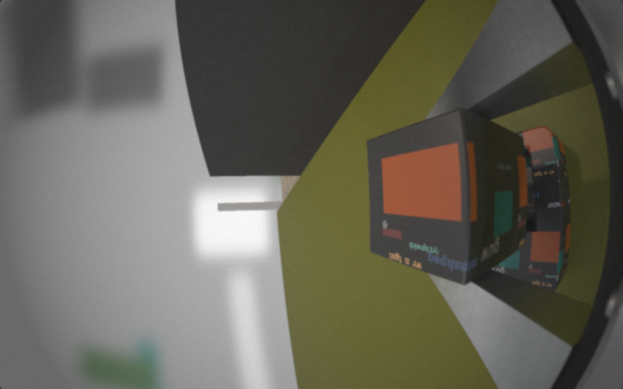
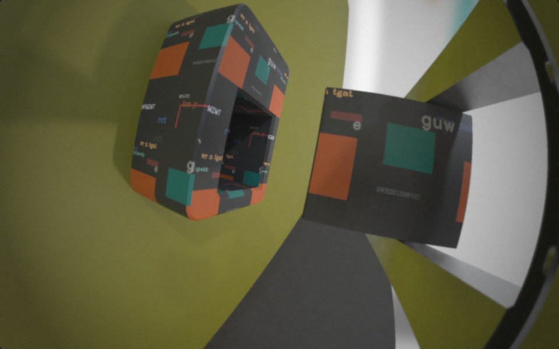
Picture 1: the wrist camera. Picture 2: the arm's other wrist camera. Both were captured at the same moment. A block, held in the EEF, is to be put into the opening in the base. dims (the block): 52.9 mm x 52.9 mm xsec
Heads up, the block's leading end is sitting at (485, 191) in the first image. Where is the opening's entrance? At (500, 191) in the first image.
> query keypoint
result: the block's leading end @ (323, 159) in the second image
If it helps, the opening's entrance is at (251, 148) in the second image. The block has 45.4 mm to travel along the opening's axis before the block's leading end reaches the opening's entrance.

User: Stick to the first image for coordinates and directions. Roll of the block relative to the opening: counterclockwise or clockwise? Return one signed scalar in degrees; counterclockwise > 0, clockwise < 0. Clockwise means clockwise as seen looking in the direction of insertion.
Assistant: -4
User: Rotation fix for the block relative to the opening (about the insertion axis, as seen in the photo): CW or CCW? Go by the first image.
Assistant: CCW
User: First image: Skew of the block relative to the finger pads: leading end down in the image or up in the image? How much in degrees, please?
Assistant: 2° up
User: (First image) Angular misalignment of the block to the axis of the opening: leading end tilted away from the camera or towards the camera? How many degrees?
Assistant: 2° away
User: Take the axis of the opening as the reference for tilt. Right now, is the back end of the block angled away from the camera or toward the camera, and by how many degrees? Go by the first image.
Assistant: Toward the camera, 2 degrees
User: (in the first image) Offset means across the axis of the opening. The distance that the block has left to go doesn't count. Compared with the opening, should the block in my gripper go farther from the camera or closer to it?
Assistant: It should go farther from the camera.
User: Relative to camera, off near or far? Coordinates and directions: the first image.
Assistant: Near
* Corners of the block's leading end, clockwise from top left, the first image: (448, 151), (522, 139), (524, 242), (450, 232)
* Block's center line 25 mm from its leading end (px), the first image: (463, 193)
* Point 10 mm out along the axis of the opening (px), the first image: (495, 191)
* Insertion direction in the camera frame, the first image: [0.95, -0.02, 0.31]
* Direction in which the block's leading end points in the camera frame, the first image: [0.94, -0.04, 0.34]
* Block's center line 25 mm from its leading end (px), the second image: (372, 168)
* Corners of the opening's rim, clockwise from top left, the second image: (239, 91), (274, 117), (260, 188), (218, 194)
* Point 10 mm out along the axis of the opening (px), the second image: (266, 150)
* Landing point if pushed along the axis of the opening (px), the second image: (243, 145)
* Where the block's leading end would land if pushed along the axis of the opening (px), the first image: (512, 190)
